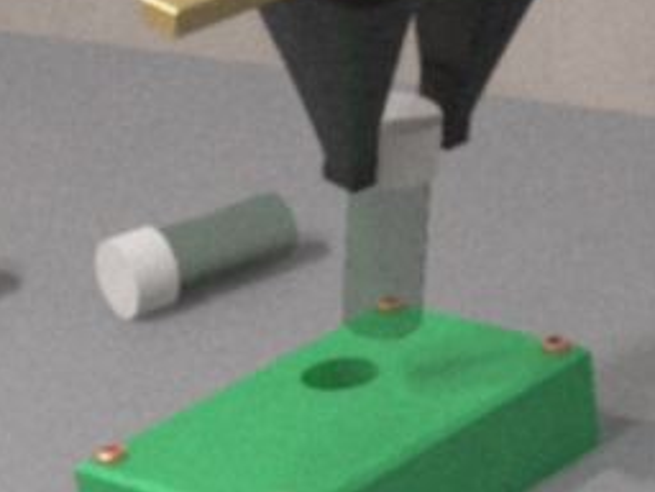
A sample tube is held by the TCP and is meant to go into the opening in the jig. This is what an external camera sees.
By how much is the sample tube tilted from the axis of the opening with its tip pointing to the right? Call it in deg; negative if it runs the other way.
-8
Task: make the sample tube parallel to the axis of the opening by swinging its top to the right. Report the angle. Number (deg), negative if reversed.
-8
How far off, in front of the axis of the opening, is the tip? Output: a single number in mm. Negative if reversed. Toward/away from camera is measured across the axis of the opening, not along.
10
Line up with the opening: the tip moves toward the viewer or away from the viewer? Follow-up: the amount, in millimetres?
Away, 10 mm
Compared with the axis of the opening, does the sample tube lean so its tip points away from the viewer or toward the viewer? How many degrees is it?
Away, 8 degrees
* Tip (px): (381, 321)
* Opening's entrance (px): (340, 373)
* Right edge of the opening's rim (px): (380, 368)
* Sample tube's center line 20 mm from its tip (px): (386, 238)
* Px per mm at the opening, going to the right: 4.7
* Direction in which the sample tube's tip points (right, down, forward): [-0.05, 0.90, 0.42]
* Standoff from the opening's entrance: 15 mm
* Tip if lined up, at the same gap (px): (332, 309)
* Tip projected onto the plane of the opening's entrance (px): (389, 387)
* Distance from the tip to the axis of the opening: 14 mm
